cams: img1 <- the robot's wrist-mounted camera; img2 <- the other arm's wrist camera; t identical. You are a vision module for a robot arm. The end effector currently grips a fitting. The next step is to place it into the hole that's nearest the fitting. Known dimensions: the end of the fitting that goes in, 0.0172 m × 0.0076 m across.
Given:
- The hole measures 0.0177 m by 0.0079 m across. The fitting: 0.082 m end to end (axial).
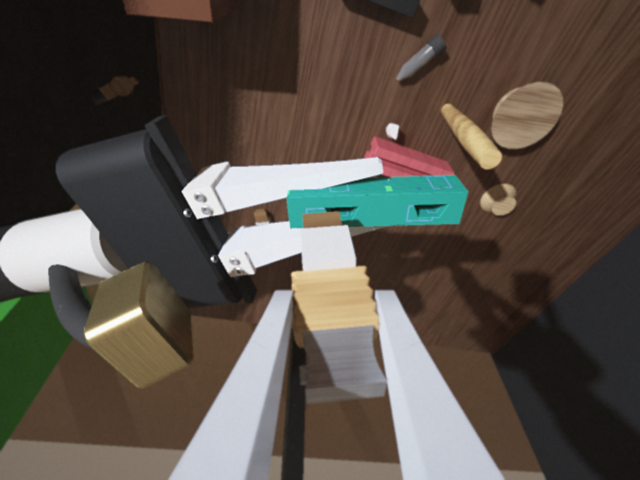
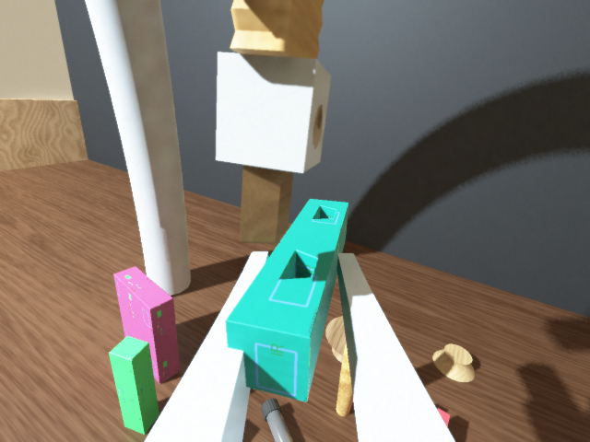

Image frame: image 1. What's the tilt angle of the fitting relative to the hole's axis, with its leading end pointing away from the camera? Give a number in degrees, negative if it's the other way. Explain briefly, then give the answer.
Leading end at (320, 218)
50 mm back along its center line: (332, 302)
If it were straight, that would be at (322, 296)
The difference has a component of 6.8 px further from the camera
At about 1.93 px/mm, that's 6.8 / 1.93 = 3.5 mm
Its back end leans asin(3.5 / 50) = 4° that way, so its leading end points nearer to the camera
So: -4
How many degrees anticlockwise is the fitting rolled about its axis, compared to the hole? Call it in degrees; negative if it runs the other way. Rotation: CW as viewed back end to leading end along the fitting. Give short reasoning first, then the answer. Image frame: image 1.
Across its leading end, its midline runs from (304, 220) to (337, 217)
Matched to the hole, that would run from (304, 220) to (337, 217)
So it's rolled about 0°
So: 0
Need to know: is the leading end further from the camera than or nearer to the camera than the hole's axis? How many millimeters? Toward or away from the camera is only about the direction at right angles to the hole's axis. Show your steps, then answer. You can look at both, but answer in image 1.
Image 1: leading end at (320, 218), hole at (341, 214)
Image 2: leading end at (267, 233), hole at (301, 265)
Let g be the gap along the axis, d the offset away from image 1's camera, and s the offset to the right in image 1
s ≈ -10.5 mm
In image 1 it looks 1.1 mm out along the axis: 0.54 g + 0.84 d + 0.05 s = 1.1
In image 2 it looks 7.5 mm out along the axis: 0.86 g - 0.09 d + 0.51 s = 7.5
Solving: g = 14.2 mm, d = -7.2 mm
So: 7.2 mm nearer
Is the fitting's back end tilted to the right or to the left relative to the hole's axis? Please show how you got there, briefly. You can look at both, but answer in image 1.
Leading end at (320, 218)
50 mm back along its center line: (332, 302)
If it were straight, that would be at (322, 296)
The difference has a component of 10.1 px to the right
At about 2.8 px/mm, that's 10.1 / 2.8 = 3.6 mm
Its back end leans asin(3.6 / 50) = 4° that way, so its leading end points to the left
So: Right
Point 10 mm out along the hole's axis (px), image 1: (342, 224)
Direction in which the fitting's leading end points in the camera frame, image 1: [-0.08, -0.65, 0.76]
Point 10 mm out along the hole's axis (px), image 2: (302, 234)
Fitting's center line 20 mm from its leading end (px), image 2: (273, 154)
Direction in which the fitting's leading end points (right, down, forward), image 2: [-0.10, 0.94, 0.33]
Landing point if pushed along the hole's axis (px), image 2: (268, 281)
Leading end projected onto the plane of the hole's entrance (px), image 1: (320, 203)
